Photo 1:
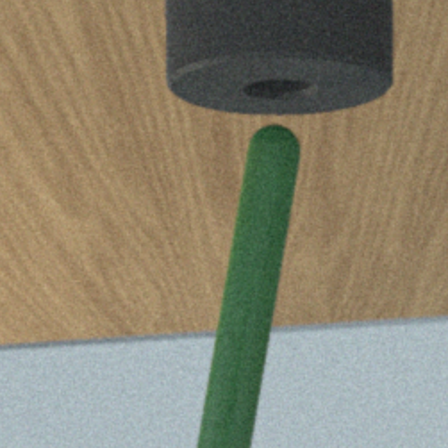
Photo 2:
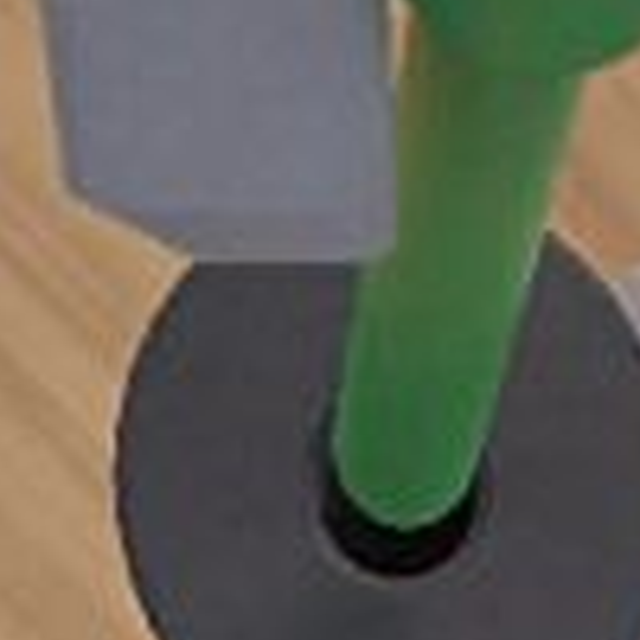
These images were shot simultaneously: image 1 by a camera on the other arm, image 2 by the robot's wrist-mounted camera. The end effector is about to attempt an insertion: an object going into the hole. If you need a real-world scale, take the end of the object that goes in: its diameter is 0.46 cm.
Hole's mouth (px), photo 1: [280, 90]
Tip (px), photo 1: [278, 125]
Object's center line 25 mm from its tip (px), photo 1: [229, 412]
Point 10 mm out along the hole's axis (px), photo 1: [281, 206]
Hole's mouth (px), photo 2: [395, 488]
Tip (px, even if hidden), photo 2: [399, 471]
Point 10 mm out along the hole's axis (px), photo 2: [379, 428]
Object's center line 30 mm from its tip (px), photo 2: [492, 78]
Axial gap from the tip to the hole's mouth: 3 mm
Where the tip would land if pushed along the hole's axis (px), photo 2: [403, 489]
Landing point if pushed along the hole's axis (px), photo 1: [278, 89]

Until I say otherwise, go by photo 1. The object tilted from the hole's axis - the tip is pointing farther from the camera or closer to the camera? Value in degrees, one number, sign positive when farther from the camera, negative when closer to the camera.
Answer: 1

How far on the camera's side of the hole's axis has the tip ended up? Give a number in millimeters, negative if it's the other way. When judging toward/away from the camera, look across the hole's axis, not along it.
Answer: 0

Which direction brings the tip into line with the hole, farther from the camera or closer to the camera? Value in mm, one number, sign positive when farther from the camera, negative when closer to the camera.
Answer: 0

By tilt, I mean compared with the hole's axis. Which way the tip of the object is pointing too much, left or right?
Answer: It points too much to the right.
